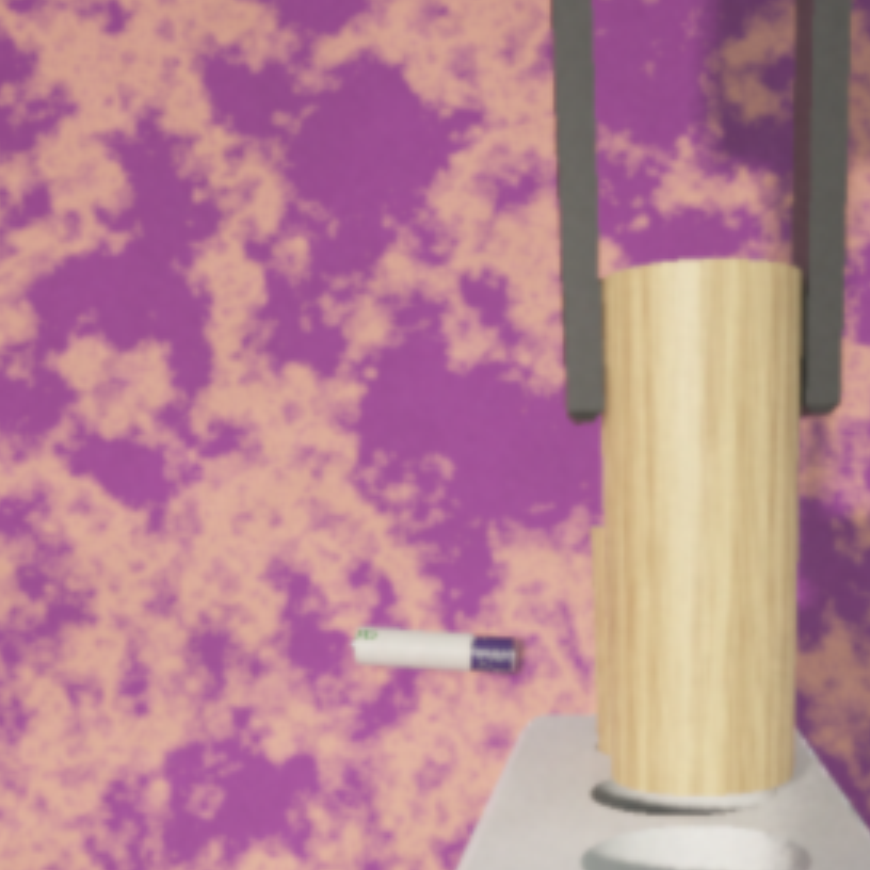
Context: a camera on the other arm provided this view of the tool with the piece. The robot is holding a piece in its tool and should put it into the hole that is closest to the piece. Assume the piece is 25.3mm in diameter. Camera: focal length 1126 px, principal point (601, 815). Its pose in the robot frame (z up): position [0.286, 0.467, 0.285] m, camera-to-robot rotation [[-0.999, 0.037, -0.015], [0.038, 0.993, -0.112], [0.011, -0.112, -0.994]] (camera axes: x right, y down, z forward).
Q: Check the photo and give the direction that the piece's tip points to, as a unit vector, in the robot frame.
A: [0.00, 0.93, -0.38]

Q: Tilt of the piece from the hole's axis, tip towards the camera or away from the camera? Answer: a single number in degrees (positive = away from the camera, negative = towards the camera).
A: 0

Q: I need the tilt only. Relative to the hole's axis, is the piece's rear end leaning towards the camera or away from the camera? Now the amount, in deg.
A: 0 degrees

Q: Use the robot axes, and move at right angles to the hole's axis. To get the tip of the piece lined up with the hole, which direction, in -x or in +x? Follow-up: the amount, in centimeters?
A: 0.29 cm +x

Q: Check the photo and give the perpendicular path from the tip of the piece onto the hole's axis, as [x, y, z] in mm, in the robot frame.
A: [2.9, 1.0, 2.3]

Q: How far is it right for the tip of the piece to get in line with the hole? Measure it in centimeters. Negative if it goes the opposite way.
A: -0.27

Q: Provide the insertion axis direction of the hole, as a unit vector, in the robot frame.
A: [0.00, 0.93, -0.38]
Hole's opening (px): (683, 790)
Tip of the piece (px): (702, 773)
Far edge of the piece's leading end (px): (701, 753)
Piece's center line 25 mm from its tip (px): (700, 591)
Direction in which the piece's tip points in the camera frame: [0.03, 0.96, 0.27]
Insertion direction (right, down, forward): [0.03, 0.96, 0.27]
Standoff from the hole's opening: 0.18 cm
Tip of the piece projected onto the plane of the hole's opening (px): (702, 785)
